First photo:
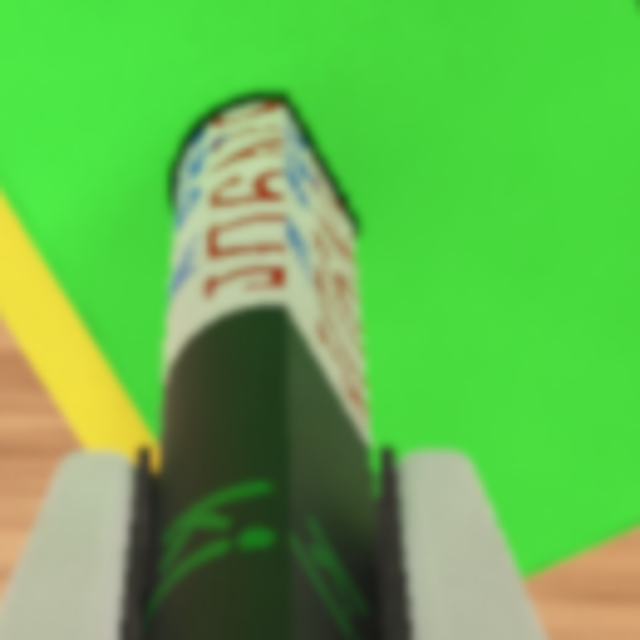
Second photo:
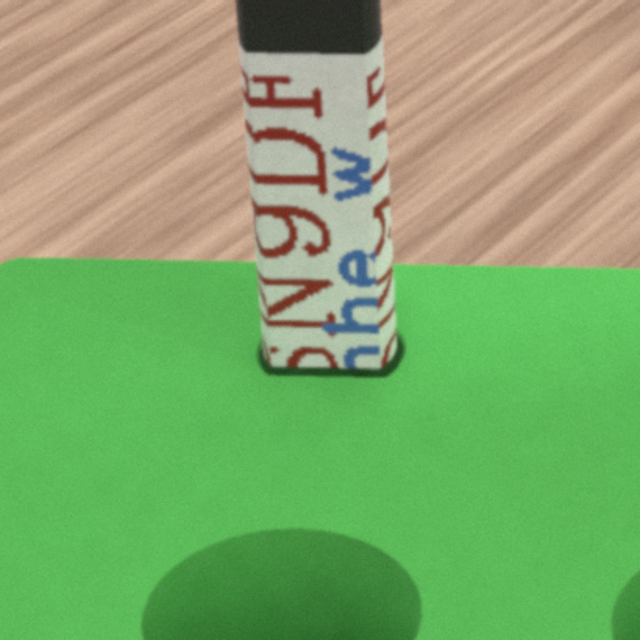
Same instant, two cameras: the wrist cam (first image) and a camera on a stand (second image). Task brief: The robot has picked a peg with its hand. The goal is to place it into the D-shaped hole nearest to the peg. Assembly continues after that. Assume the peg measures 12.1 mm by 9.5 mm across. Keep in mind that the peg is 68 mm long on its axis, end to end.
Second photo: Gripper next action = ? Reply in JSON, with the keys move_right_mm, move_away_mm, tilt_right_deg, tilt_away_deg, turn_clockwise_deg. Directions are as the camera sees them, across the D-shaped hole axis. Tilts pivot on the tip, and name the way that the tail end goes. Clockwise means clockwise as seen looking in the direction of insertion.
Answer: {"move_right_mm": 0.1, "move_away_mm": 0.0, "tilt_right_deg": 0, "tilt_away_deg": 0, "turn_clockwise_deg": 0}
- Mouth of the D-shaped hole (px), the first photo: [270, 188]
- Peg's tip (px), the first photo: [271, 190]
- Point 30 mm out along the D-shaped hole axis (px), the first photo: [271, 387]
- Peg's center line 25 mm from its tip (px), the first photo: [272, 351]
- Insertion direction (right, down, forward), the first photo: [0.00, -0.45, 0.89]
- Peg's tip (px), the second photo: [330, 348]
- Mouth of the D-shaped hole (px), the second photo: [331, 350]
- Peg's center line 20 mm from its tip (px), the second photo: [318, 157]
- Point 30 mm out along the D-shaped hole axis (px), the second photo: [313, 56]
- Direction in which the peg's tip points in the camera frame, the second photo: [0.00, 0.81, 0.59]
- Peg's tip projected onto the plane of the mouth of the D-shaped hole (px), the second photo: [330, 350]
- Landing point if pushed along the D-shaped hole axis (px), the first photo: [271, 189]
